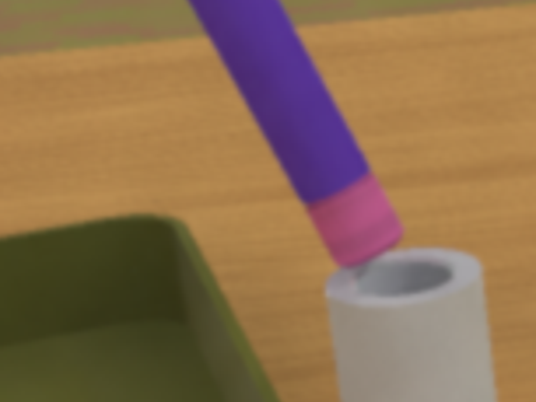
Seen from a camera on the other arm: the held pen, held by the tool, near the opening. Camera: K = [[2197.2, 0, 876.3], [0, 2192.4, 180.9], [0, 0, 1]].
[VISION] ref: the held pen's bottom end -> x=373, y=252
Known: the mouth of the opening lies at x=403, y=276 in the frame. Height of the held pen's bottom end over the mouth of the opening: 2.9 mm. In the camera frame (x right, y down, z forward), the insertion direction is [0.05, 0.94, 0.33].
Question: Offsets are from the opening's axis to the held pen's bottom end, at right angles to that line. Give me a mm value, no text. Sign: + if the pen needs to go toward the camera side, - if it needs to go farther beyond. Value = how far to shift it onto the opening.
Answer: 3.0
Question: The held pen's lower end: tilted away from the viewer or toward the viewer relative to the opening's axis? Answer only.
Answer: toward
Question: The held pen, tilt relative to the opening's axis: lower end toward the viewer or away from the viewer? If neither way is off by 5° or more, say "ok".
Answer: toward
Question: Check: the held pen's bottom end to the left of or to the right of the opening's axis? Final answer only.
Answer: left
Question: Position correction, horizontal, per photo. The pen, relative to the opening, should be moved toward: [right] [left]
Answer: Right
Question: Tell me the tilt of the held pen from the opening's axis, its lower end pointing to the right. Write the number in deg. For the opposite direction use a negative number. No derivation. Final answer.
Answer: 21
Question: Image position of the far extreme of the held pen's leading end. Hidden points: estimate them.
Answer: x=373, y=245
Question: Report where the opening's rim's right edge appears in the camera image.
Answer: x=452, y=269
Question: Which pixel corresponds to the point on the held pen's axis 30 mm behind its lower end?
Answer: x=267, y=61
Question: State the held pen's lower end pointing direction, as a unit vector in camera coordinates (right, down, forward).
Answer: [0.41, 0.87, 0.27]
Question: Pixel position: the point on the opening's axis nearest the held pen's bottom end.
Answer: x=401, y=256
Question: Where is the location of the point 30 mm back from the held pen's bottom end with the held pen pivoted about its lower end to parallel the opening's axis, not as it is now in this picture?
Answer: x=346, y=44
